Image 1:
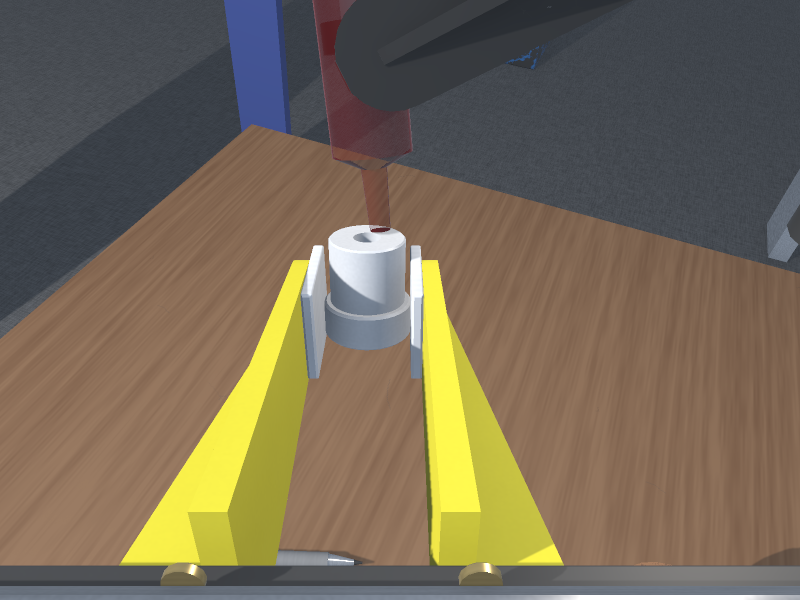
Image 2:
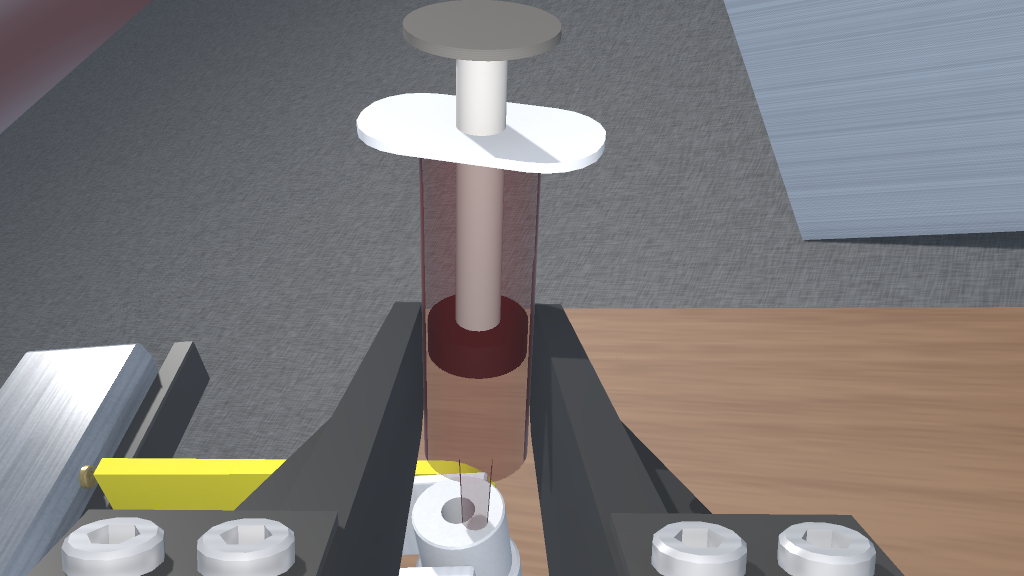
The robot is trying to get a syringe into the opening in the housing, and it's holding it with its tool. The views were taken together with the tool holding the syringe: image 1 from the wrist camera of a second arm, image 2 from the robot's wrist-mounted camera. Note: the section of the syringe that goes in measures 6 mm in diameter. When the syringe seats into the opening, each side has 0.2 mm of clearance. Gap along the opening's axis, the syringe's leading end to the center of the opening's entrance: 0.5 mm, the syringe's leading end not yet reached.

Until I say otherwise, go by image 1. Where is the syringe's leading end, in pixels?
(380, 230)
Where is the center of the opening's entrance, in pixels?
(367, 237)
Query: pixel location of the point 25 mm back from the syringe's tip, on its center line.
(368, 118)
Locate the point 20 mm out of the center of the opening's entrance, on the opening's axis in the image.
(366, 149)
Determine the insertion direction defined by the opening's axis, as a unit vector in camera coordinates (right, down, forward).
[-0.01, 0.90, 0.44]
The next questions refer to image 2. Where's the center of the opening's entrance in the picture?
(458, 510)
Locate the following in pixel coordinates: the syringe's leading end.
(475, 520)
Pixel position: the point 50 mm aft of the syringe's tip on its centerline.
(478, 290)
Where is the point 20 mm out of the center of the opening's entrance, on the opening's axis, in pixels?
(444, 434)
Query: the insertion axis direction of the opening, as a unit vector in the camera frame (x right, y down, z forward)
[0.09, 0.79, 0.61]
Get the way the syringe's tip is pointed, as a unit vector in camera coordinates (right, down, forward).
[-0.03, 0.85, 0.53]
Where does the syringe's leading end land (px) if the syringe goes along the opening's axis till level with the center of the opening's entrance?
(475, 522)
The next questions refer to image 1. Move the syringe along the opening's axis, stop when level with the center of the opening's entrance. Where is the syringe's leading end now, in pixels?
(380, 232)
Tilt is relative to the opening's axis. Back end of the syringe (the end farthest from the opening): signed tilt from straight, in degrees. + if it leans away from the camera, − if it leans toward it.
6°
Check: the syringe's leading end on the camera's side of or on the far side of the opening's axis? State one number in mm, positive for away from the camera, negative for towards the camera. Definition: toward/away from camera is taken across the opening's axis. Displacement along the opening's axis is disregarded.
3.5
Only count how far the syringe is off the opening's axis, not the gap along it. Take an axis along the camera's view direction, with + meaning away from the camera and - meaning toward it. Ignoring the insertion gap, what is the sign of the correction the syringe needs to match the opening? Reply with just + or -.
-
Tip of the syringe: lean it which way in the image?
Left
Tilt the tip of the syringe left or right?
Left
